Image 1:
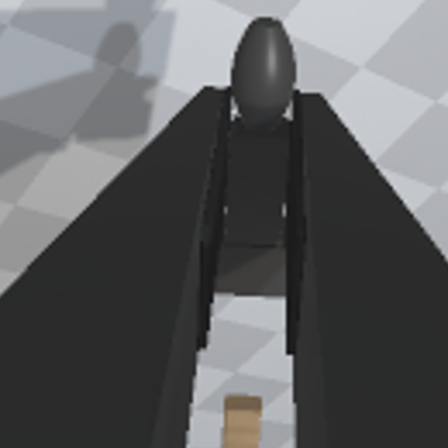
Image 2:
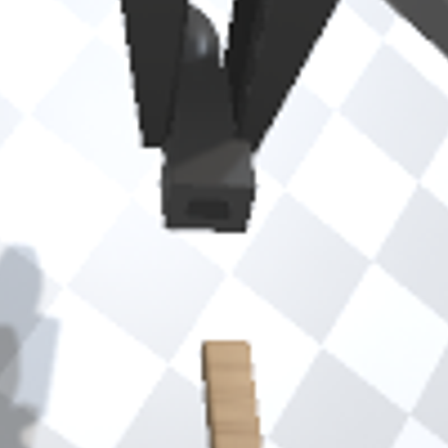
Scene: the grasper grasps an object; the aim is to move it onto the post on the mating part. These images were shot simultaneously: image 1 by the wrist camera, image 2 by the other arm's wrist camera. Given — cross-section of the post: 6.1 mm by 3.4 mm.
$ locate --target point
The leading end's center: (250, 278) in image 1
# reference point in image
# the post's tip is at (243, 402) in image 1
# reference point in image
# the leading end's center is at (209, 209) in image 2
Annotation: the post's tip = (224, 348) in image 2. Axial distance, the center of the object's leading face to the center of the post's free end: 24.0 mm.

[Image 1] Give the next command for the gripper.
It's lined up and straight, so slide it straight on.

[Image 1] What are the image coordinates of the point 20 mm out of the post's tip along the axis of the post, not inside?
(249, 300)

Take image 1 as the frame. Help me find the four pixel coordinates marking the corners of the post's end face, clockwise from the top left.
(225, 394), (262, 396), (261, 411), (223, 409)

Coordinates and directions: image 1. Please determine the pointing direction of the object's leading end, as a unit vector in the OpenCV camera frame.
[-0.06, 0.93, 0.36]

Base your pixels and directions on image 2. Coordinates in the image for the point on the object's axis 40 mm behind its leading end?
(189, 21)

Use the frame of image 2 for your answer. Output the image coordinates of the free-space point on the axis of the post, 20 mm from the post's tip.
(212, 231)

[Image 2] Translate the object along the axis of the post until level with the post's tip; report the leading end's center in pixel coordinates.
(224, 348)

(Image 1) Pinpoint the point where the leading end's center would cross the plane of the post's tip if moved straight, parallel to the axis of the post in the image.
(243, 402)
